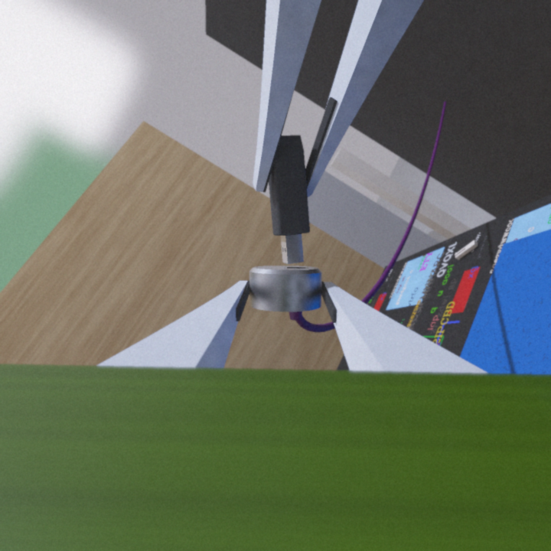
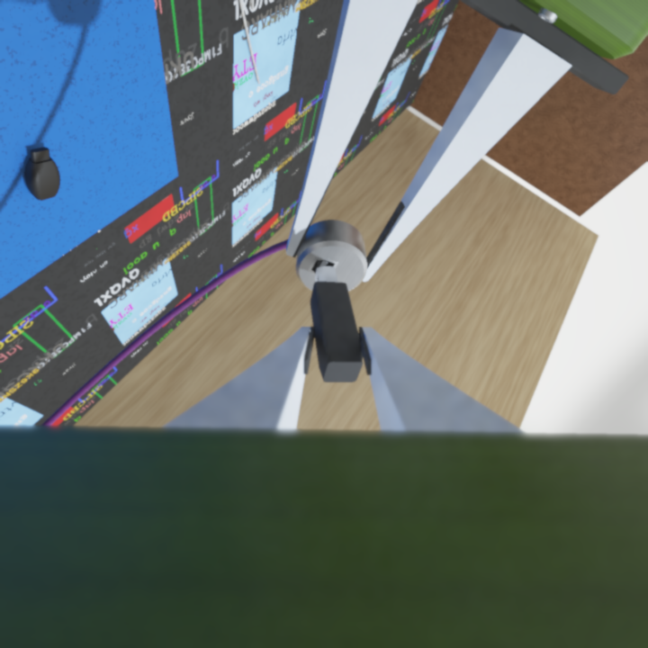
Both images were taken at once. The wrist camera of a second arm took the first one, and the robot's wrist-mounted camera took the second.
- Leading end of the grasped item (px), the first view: [293, 262]
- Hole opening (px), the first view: [296, 267]
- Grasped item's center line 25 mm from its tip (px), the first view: [288, 202]
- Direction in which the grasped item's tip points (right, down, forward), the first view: [0.09, 0.99, 0.13]
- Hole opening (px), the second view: [322, 267]
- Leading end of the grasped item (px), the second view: [324, 273]
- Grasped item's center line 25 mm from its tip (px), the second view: [332, 316]
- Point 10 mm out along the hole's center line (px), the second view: [322, 284]
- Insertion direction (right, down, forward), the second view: [0.00, -0.74, 0.67]
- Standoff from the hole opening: 2.3 mm
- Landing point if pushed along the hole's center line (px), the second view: [324, 269]
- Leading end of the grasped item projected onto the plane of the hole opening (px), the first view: [293, 267]
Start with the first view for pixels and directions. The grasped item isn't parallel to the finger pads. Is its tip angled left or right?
Right
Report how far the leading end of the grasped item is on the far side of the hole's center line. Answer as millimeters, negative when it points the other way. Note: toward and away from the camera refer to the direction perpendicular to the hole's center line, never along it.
0.7
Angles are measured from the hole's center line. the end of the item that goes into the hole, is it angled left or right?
right
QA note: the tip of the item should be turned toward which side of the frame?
Left
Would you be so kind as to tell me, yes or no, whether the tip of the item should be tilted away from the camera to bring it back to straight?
No
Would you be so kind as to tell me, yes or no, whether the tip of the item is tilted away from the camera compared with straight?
Yes
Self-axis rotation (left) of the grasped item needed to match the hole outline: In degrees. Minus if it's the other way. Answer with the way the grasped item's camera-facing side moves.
15
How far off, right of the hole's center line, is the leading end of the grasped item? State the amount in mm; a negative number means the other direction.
-1.1
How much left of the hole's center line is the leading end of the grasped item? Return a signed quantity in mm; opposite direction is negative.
1.1
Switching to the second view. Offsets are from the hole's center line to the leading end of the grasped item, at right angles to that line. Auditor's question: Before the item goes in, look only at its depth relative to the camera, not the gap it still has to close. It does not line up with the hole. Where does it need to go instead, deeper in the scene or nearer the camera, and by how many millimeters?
Nearer the camera, 1.1 mm
